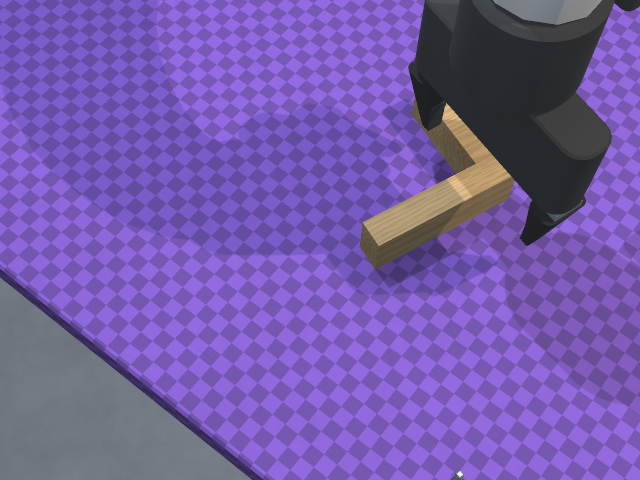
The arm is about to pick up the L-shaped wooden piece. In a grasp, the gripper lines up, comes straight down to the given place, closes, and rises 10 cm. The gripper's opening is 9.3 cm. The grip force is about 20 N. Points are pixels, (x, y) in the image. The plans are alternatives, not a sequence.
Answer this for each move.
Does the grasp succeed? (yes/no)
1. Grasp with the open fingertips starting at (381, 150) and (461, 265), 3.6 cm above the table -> no
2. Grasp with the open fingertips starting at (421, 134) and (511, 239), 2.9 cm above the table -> yes
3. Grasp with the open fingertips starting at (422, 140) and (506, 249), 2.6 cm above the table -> yes
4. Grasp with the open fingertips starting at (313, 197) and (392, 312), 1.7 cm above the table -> no
